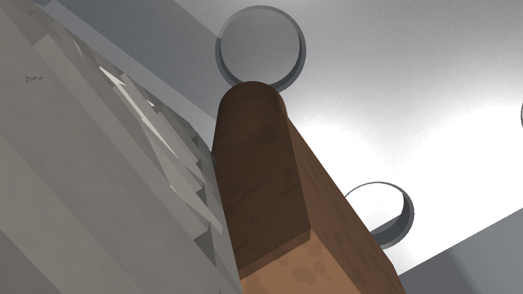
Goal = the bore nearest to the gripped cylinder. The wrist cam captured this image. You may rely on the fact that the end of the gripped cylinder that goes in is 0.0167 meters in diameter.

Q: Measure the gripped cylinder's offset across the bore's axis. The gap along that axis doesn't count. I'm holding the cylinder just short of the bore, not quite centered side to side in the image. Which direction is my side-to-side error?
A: Leftward.
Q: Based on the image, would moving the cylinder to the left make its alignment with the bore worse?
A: Yes
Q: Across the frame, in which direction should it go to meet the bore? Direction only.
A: right
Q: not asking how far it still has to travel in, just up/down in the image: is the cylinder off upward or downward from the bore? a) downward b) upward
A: a
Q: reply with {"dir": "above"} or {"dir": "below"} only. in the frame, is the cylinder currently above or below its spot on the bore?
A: {"dir": "below"}
